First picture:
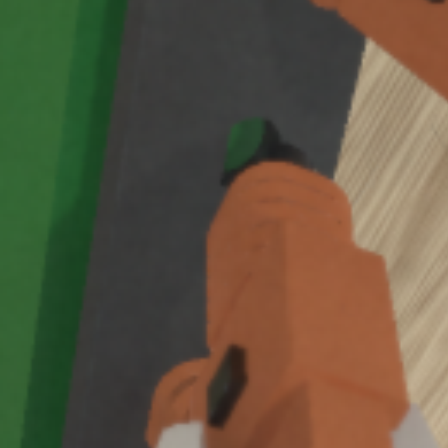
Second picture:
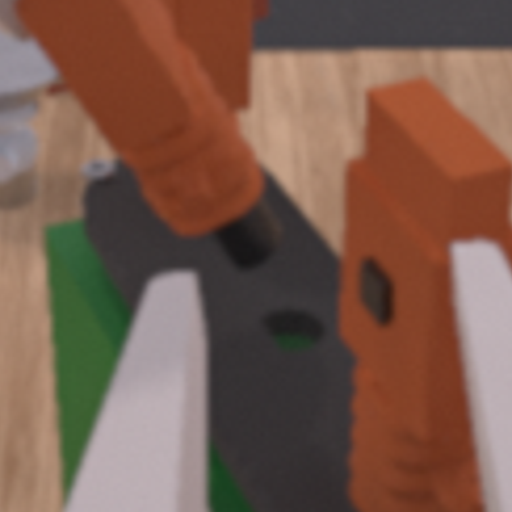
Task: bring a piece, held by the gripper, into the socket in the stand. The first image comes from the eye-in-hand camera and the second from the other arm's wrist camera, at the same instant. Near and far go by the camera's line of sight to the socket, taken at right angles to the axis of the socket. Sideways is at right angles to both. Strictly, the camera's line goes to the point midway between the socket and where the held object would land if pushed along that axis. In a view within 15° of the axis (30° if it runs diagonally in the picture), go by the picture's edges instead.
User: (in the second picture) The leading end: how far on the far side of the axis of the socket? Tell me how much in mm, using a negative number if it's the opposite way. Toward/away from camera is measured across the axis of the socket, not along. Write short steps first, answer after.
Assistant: The second picture: leading end at (251, 245), socket at (289, 329)
The first picture: leading end at (274, 176), socket at (246, 154)
Let g be the gap along the axis, d the offset away from the second picture's camera, and s the offset to the right in the second picture
s ≈ -5.4 mm
In the second picture it looks 11.5 mm out along the axis: 0.81 g + 0.59 d + 0.01 s = 11.5
In the first picture it looks -0.4 mm across the axis (down is positive): -0.95 d - 0.31 s = -0.4
Solving: g = 12.7 mm, d = 2.2 mm
So: 2.2
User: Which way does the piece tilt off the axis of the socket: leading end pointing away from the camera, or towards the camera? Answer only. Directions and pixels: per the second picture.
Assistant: away
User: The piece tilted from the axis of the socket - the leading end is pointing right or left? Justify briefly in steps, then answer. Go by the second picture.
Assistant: Leading end at (251, 245)
30 mm back along its center line: (151, 96)
If it were straight, that would be at (251, 51)
The difference has a component of 98.8 px left
At about 7.81 px/mm, that's 98.8 / 7.81 = 12.7 mm
Its rear end leans asin(12.7 / 30) = 25° that way, so its leading end points right
So: right
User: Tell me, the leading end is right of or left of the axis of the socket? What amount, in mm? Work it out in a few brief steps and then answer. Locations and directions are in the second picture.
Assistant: Leading end at (251, 245), socket at (289, 329)
Gap along the axis ≈ 12.7 mm
Pushed straight in, it lands at (251, 320)
Its miss has a component of 38.3 px left
Scale that way ≈ 7.11 px/mm
Offset = 38.3 / 7.11 = 5.4 mm
So: 5.4 mm left
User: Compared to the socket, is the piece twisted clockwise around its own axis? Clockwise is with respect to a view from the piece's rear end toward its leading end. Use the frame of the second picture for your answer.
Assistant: yes
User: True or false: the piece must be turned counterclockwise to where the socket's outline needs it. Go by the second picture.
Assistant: True
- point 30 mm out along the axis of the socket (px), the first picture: (374, 280)
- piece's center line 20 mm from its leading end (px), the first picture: (280, 265)
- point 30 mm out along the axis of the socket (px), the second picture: (292, 145)
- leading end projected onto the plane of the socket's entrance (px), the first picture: (223, 126)
